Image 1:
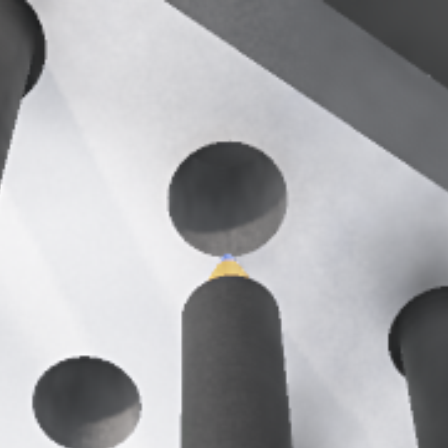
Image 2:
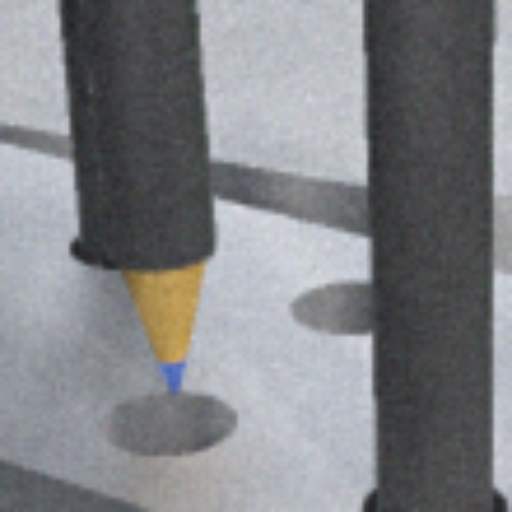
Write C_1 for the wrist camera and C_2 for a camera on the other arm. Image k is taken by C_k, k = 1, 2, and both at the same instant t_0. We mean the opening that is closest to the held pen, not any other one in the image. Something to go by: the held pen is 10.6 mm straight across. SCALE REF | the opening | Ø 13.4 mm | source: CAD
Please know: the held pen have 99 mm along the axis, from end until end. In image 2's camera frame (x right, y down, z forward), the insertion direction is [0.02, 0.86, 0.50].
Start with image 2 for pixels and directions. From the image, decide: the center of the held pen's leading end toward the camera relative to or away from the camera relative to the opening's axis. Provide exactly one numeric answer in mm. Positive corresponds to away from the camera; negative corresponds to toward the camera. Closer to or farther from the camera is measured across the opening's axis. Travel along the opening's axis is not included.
+7
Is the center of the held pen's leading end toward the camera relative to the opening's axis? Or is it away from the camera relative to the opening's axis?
away
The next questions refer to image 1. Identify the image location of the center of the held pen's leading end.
(227, 258)
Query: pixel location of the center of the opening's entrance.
(227, 200)
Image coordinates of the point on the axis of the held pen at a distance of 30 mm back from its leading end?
(234, 392)
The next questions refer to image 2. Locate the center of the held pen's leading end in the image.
(174, 390)
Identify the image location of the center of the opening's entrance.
(169, 423)
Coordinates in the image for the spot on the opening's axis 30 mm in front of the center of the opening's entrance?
(146, 129)
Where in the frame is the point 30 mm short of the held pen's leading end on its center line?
(148, 101)
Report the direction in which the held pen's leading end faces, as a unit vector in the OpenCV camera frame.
[0.03, 0.87, 0.50]
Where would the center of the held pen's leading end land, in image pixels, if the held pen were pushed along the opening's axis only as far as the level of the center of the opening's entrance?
(174, 391)
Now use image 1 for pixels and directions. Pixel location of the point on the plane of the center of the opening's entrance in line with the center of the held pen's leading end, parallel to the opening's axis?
(227, 257)
